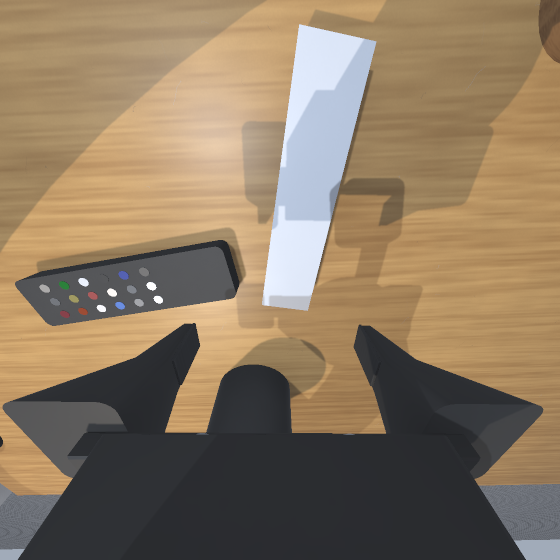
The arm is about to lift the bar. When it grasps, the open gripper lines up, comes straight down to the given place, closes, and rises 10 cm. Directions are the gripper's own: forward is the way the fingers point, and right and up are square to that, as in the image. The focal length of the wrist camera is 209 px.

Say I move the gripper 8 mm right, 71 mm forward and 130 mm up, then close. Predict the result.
It's held firmly, and lifts cleanly.
